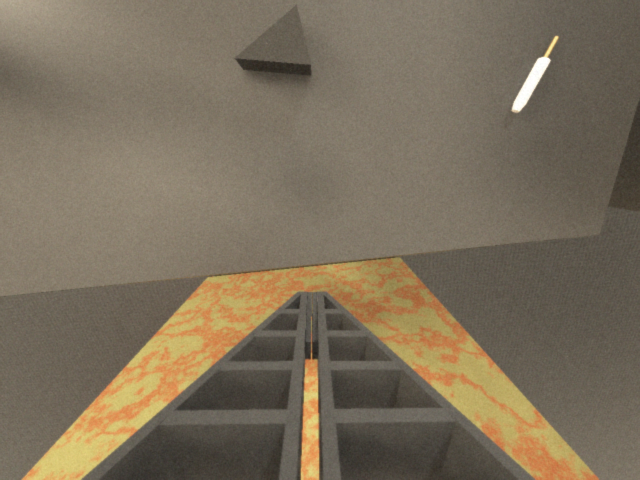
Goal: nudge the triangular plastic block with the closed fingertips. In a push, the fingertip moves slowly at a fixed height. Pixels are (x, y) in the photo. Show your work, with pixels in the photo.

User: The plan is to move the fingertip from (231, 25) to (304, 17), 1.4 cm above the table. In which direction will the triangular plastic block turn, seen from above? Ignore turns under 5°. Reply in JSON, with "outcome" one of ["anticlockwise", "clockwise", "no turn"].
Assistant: Center of mass: (282, 50)
Looking along the push, its line passes 1.9 cm left of the center of mass.
Pushing on the left turns it clockwise.
Answer: {"outcome": "clockwise"}
